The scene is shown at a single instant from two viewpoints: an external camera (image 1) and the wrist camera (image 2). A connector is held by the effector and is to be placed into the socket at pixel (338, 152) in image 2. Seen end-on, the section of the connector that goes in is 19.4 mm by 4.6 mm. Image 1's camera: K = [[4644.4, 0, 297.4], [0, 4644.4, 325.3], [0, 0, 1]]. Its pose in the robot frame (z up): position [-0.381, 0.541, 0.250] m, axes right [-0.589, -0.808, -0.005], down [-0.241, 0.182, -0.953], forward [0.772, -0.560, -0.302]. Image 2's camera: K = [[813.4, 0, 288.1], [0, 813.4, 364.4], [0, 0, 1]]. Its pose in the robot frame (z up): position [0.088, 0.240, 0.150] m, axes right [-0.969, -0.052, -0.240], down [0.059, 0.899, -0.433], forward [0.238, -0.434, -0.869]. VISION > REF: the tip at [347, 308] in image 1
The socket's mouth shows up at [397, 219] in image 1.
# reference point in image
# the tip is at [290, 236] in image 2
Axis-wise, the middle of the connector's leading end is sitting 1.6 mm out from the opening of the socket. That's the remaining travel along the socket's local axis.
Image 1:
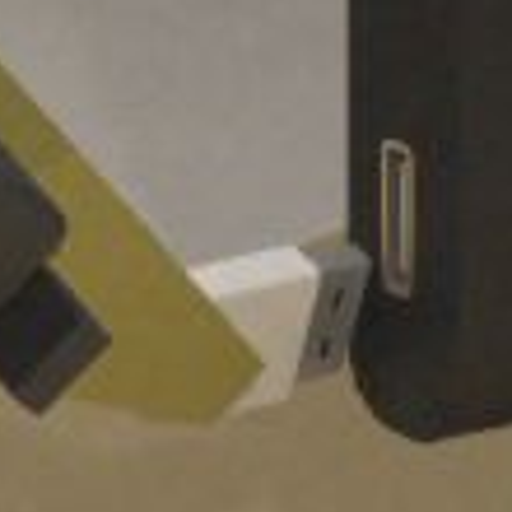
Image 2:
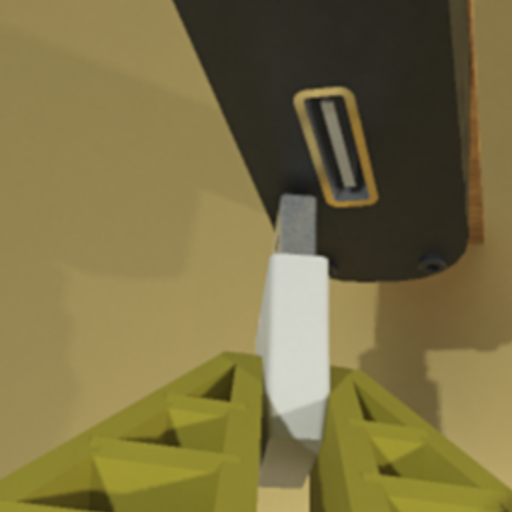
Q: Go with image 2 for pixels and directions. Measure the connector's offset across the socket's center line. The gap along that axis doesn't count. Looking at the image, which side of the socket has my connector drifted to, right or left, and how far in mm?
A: Left, 5.2 mm
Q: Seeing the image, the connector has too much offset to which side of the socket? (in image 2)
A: The left
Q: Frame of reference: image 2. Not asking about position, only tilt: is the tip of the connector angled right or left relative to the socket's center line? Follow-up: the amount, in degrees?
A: left, 5 degrees
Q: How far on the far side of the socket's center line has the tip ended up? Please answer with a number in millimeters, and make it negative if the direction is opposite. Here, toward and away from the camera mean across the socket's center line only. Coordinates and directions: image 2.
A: 17.2
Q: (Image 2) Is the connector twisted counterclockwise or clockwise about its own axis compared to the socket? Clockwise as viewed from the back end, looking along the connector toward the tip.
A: clockwise
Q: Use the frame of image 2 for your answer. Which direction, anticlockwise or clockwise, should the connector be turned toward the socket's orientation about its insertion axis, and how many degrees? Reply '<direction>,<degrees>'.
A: anticlockwise,21
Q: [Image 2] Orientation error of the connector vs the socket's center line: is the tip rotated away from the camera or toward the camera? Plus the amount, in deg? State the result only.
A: away, 1 degree
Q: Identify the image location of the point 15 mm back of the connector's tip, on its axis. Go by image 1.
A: [263, 329]
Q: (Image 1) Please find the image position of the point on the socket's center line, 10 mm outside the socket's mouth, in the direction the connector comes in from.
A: [336, 230]
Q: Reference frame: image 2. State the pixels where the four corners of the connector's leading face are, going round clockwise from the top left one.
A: [281, 192], [316, 195], [297, 274], [267, 272]
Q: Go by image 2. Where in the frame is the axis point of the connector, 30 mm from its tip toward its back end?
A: [287, 432]
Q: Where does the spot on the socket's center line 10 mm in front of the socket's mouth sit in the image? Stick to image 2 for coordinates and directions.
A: [332, 218]
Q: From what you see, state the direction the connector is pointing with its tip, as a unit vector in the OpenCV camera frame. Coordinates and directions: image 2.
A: [0.01, -0.90, 0.44]
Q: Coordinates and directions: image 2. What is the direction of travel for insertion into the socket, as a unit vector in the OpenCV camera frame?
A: [0.10, -0.90, 0.42]
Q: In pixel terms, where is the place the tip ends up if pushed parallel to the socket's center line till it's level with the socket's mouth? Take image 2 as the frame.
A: [291, 227]
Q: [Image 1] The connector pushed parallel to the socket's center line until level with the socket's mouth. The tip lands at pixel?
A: [357, 306]
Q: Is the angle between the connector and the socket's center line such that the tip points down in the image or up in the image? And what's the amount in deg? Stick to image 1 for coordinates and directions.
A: up, 2 degrees
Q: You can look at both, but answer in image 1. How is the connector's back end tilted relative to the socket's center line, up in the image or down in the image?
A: down
